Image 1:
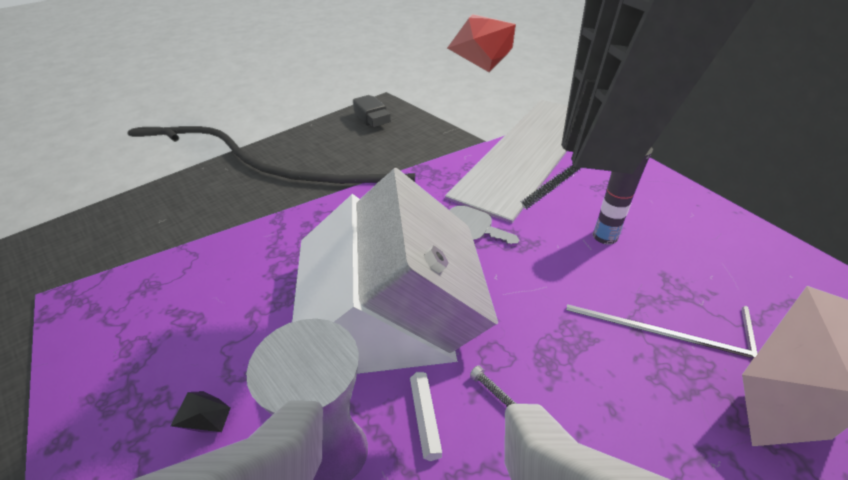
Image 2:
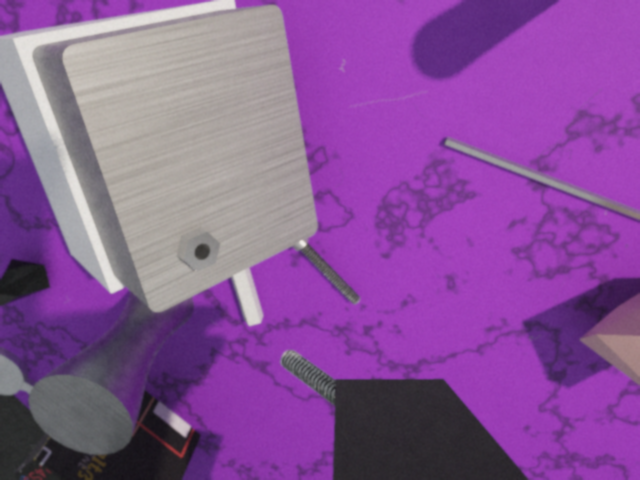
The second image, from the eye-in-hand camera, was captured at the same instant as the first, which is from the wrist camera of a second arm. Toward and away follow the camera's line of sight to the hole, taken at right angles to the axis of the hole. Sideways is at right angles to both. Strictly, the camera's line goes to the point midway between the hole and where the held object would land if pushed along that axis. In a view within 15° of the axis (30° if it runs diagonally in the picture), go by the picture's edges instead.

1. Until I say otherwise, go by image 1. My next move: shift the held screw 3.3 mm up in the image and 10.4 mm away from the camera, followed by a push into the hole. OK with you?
Yes. It's already straight, so go ahead.

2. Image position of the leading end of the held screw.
[523, 205]

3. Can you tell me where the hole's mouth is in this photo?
[440, 256]

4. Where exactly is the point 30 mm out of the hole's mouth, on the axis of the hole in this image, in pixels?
[501, 210]

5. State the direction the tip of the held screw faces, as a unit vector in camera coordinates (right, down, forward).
[-0.73, 0.57, 0.39]

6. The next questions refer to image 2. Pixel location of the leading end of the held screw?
[287, 358]

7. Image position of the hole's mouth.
[202, 251]

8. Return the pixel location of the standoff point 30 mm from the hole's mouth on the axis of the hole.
[269, 292]

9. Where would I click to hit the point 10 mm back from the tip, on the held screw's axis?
[318, 380]

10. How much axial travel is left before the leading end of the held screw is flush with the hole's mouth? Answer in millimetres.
39.3 mm

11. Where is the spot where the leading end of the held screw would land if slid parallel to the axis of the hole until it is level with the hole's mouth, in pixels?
[197, 292]

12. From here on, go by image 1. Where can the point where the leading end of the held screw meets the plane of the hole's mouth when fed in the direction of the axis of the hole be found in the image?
[436, 269]

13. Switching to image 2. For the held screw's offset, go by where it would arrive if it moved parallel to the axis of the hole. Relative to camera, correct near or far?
Near

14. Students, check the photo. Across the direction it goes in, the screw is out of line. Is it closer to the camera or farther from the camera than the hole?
Farther
